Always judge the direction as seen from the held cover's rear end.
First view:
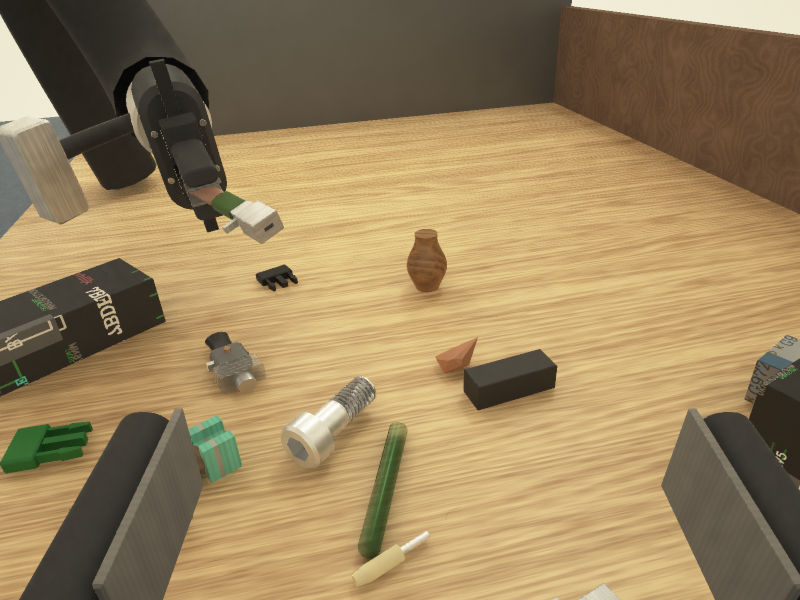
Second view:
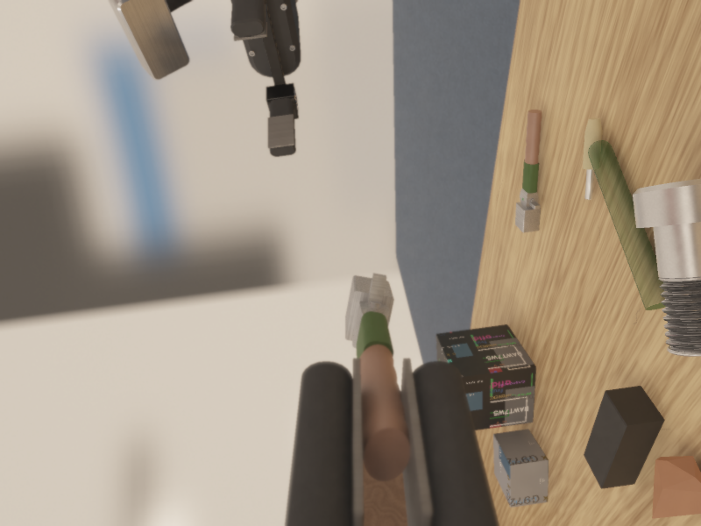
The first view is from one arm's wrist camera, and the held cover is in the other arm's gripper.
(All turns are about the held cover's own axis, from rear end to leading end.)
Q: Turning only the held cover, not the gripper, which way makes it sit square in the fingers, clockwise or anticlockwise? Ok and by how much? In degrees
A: 10° anticlockwise
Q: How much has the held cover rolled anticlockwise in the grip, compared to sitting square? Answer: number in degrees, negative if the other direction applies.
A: -10
